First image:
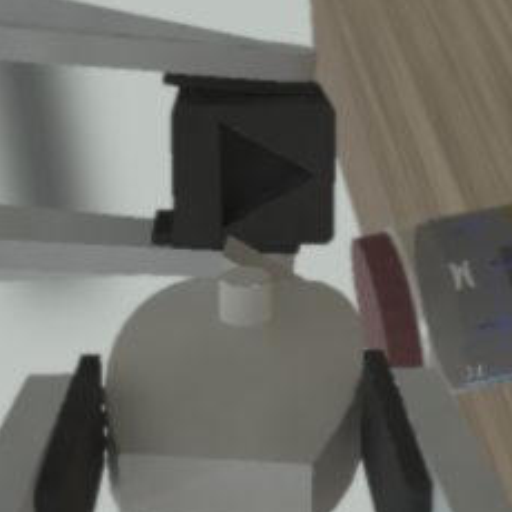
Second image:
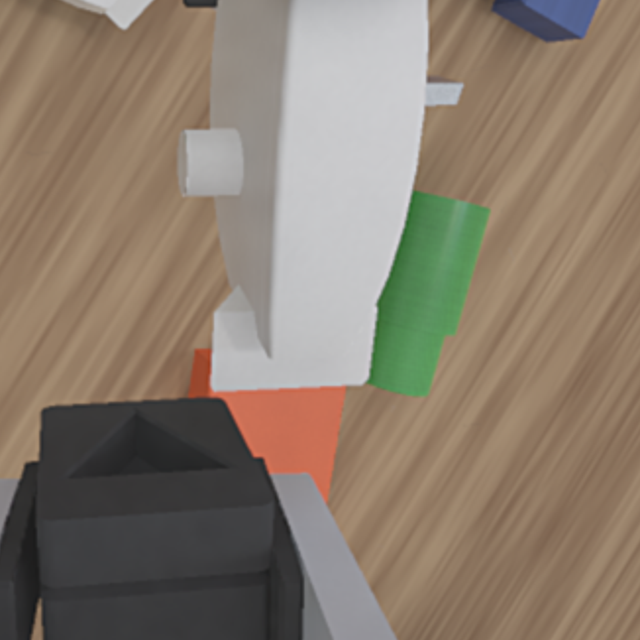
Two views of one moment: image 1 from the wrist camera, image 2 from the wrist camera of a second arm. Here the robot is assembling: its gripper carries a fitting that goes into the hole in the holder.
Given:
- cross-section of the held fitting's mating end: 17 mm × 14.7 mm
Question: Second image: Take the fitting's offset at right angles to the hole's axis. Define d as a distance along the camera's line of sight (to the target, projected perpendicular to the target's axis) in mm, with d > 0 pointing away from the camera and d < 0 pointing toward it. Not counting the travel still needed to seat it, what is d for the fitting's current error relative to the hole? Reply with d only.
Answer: 3.8

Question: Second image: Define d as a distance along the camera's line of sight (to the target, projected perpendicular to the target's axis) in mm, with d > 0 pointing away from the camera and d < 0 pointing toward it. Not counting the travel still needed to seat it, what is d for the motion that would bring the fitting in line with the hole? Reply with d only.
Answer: -3.8

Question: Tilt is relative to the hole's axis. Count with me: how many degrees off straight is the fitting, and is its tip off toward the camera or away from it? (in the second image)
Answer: 7.1 degrees, away from the camera.

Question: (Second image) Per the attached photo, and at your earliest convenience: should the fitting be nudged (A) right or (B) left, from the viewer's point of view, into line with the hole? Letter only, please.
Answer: B

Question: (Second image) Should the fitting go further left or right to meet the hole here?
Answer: left
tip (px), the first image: [261, 286]
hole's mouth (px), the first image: [253, 176]
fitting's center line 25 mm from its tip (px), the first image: [243, 364]
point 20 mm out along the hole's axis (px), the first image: [257, 216]
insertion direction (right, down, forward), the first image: [-0.02, -0.22, 0.97]
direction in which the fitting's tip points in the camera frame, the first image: [0.11, -0.23, 0.97]
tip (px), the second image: [277, 366]
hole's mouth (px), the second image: [144, 448]
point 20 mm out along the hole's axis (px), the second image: [141, 273]
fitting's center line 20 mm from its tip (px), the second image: [291, 193]
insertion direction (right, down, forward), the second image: [0.01, 0.97, 0.24]
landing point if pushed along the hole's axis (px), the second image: [275, 436]
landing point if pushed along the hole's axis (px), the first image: [259, 266]
